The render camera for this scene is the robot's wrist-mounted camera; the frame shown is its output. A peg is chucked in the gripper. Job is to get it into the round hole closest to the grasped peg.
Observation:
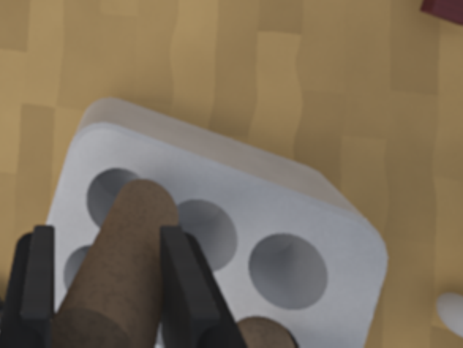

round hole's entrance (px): (119, 202)
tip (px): (146, 211)
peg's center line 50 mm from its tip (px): (101, 342)
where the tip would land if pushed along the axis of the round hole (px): (146, 207)
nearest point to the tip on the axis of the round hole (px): (119, 206)

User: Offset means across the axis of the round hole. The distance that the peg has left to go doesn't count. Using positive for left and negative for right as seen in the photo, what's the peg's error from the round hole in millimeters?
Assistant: -8 mm

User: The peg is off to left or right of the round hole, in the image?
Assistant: Right

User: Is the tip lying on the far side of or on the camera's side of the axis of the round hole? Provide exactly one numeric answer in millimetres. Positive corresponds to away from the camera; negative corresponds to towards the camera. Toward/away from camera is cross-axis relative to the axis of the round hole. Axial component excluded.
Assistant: 0

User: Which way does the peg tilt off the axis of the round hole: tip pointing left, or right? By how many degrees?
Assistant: right, 11 deg

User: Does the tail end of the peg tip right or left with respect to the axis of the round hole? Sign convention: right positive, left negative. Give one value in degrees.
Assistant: -11

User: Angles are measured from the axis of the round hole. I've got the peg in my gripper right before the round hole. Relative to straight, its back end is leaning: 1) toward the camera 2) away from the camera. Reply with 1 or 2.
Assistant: 1
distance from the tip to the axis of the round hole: 8 mm
